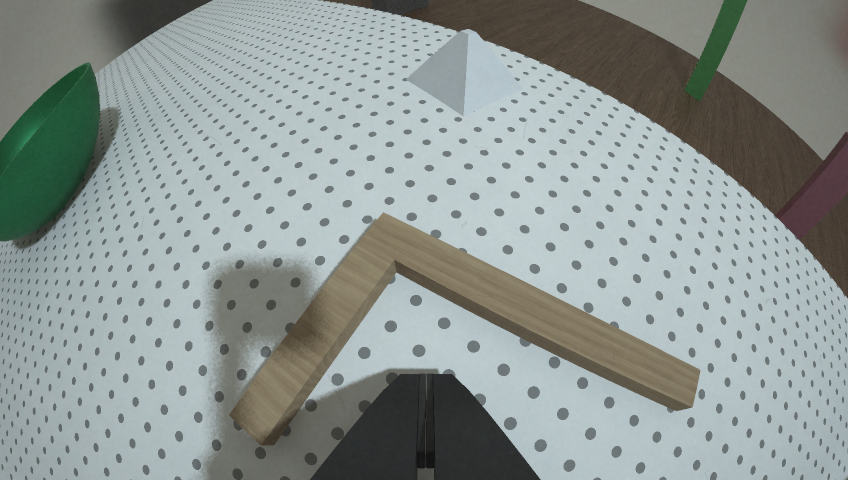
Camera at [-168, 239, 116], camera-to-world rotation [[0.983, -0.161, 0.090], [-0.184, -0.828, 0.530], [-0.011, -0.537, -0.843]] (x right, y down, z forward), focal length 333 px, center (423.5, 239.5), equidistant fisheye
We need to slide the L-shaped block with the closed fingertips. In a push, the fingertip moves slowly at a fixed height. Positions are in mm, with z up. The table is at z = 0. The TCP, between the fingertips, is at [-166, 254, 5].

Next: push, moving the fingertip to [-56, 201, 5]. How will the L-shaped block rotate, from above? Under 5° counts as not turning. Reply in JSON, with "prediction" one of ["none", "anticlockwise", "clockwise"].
{"prediction": "none"}
